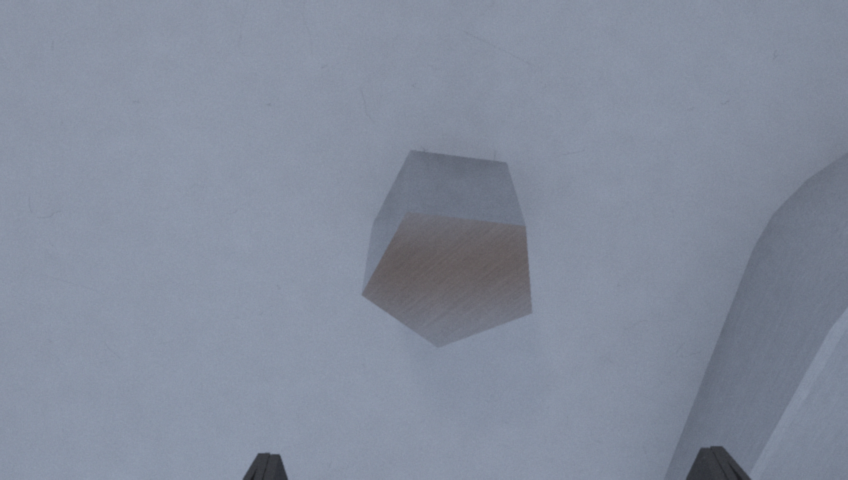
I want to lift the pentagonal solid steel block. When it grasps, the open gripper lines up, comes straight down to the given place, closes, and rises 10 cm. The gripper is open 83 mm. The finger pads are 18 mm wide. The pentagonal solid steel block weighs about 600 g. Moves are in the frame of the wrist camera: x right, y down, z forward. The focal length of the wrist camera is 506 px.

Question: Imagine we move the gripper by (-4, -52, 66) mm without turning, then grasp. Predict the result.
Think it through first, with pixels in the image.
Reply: Open fingertips: (329, 234) and (573, 229)
Their height above the table: 15 mm
Way in: clear.
The fingers overlap it by 25 mm from their tips.
Width at the pads: 51 mm
Once gripped, the pads press on it about 5° from head-on.
Weight: about 600 g
Center of mass: (450, 244), 3 mm horizontally from the middle of where it's gripped
The pads can hold that.
Answer: It's held firmly, and lifts cleanly.

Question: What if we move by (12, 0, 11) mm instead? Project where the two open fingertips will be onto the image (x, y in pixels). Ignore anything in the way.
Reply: (353, 455) and (715, 449)

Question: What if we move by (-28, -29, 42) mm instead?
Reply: (230, 312) and (515, 306)

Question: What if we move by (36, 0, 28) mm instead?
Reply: (453, 427) and (769, 422)

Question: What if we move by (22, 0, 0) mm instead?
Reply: (393, 477) and (793, 471)
